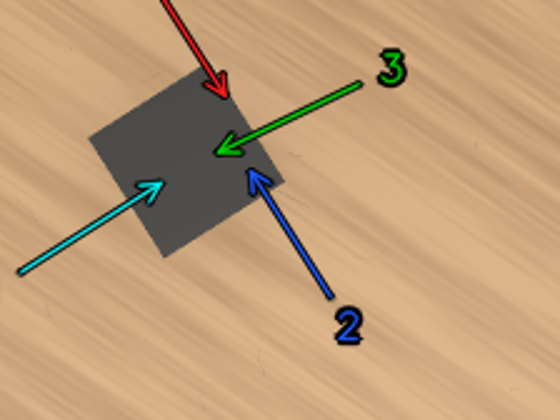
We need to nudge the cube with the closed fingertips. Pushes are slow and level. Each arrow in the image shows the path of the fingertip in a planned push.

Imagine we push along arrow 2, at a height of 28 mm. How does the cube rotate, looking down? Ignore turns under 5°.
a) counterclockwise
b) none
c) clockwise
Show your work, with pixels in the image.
The push goes from (330, 297) to (250, 171).
In the image, it goes mostly up.
The center of mass is at (189, 163).
The push's line passes right of the center of mass.
Pushing up, right of the center of mass, turns it counterclockwise.
Answer: a
